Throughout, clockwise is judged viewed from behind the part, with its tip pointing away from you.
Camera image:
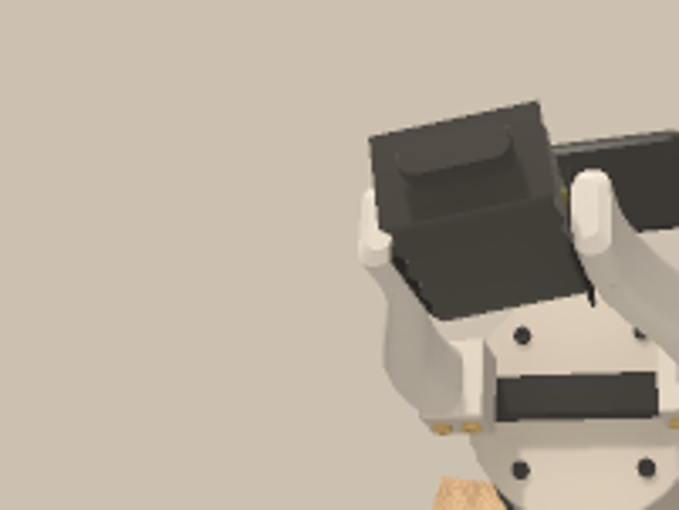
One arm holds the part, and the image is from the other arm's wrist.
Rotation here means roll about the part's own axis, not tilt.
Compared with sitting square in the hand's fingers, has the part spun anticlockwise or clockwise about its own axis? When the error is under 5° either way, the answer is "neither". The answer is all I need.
Clockwise

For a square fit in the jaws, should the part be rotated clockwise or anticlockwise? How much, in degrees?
Anticlockwise, 10.0°

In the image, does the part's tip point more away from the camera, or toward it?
Toward
